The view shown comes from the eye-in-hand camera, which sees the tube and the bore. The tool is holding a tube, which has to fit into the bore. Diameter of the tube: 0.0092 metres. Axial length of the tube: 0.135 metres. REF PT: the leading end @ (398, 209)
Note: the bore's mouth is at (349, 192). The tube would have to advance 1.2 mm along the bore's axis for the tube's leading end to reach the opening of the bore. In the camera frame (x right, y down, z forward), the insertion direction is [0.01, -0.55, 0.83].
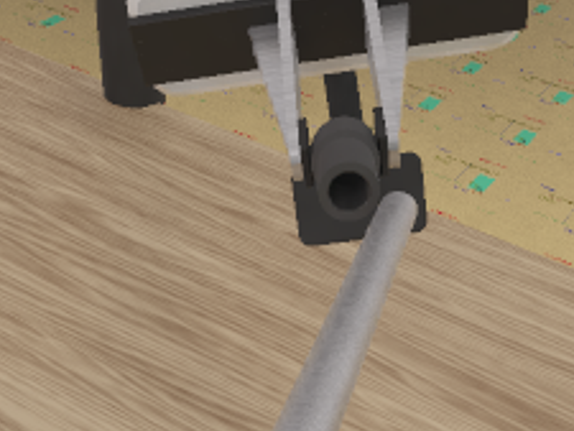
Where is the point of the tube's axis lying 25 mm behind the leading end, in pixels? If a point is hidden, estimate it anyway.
(381, 250)

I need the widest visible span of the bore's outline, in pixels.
41 px

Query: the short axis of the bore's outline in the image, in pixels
38 px

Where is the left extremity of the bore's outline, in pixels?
(329, 196)

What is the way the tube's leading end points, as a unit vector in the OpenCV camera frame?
[0.24, -0.52, 0.82]

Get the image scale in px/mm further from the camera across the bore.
4.0

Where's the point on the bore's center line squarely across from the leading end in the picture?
(349, 194)

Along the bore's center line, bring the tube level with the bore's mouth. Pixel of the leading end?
(397, 208)

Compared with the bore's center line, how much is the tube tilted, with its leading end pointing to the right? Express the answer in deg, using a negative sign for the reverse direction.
+13

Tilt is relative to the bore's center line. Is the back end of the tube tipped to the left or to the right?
left

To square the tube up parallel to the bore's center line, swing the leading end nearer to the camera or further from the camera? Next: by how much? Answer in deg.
Nearer, 5°

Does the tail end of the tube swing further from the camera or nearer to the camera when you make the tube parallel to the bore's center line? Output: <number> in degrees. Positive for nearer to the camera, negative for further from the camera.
-5

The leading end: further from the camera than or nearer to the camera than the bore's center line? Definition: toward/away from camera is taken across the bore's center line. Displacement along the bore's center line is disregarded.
Further

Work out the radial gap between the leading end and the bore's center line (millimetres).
12.5 mm
